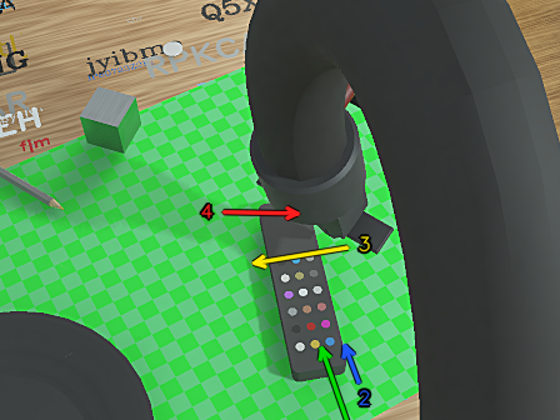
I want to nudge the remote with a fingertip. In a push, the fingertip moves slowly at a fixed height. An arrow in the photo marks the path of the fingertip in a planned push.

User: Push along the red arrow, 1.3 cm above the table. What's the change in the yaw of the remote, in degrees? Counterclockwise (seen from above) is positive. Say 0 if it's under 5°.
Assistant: -20
